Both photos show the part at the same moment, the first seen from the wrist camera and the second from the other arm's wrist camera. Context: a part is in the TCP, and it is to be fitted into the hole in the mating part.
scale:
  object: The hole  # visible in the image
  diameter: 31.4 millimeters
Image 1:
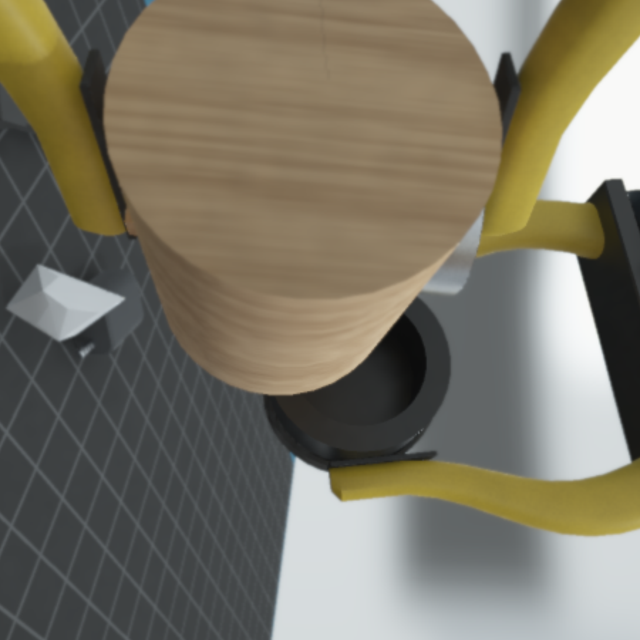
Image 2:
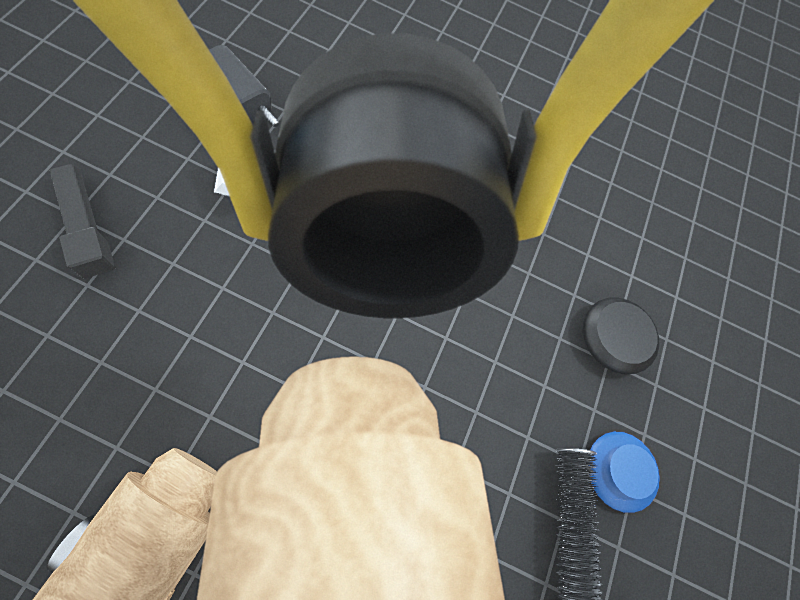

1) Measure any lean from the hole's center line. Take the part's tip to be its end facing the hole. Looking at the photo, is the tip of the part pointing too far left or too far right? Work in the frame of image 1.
It's pointing too far left.
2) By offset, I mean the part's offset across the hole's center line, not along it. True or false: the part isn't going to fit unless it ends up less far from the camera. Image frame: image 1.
True
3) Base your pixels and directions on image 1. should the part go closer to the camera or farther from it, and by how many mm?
closer to the camera, 2.5 mm
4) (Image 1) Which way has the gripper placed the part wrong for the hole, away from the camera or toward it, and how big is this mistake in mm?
Away from the camera, 2.5 mm.
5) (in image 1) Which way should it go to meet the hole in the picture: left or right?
Right
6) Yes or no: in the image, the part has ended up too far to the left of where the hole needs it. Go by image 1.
Yes
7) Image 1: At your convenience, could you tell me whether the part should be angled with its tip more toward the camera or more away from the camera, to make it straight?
Toward
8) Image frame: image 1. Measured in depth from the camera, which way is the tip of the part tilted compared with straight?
Away from the camera
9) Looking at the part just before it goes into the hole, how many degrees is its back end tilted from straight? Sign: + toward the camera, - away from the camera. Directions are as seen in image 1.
+3°
